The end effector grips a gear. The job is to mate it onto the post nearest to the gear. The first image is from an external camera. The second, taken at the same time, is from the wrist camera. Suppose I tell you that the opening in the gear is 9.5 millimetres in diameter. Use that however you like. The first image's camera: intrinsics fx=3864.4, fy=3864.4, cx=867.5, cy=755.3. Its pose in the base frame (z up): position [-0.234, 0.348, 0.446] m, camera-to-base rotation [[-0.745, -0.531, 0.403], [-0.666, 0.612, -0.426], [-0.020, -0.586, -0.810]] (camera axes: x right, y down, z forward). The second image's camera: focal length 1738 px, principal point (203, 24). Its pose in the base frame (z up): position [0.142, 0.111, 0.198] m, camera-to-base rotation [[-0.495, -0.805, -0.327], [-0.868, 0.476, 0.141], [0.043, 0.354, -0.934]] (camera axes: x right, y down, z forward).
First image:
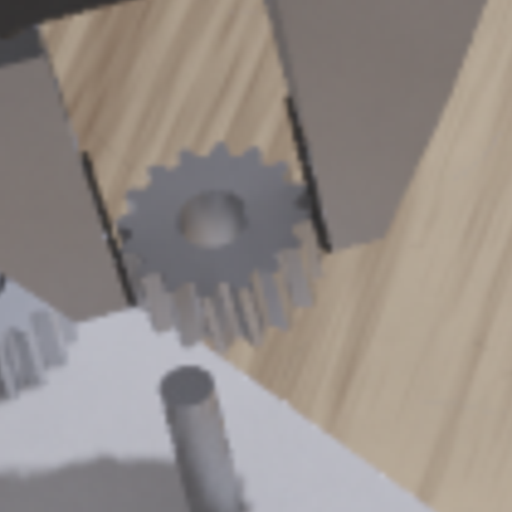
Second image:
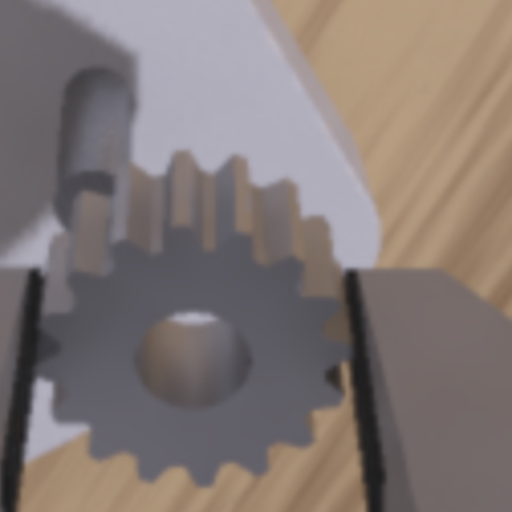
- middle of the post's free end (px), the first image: (186, 386)
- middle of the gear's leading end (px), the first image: (229, 275)
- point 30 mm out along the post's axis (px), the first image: (149, 234)
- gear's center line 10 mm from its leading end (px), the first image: (216, 229)
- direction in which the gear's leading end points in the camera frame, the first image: [0.03, 0.51, 0.86]
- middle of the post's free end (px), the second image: (93, 205)
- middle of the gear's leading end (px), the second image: (193, 278)
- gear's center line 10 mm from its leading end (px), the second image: (193, 345)
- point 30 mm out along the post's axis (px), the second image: (87, 372)
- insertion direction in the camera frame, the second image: [-0.04, -0.35, 0.93]
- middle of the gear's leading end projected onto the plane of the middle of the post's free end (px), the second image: (186, 190)
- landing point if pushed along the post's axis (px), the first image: (248, 361)
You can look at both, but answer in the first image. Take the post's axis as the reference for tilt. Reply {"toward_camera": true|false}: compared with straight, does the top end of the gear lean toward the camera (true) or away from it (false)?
{"toward_camera": true}
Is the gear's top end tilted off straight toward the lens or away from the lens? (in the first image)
Toward the lens, 5 degrees.
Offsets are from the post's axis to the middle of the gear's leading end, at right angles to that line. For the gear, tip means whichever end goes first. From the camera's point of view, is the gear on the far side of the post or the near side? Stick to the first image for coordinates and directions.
The far side
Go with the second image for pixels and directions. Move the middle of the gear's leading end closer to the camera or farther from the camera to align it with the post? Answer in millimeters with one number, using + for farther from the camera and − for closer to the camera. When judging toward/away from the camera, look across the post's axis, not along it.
+1
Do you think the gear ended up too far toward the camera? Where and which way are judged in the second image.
Yes
